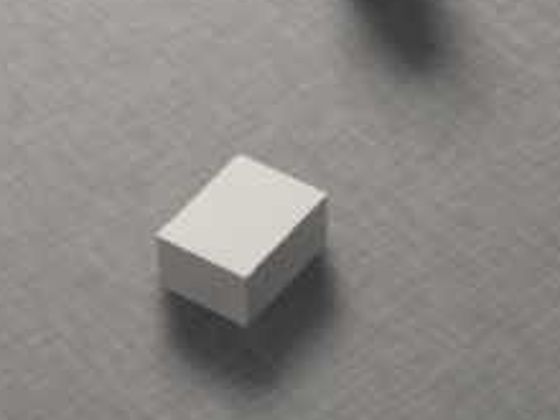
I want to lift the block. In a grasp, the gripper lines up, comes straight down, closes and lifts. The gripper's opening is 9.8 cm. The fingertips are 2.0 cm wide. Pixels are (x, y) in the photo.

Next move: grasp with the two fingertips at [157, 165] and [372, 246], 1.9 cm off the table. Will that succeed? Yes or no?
Yes
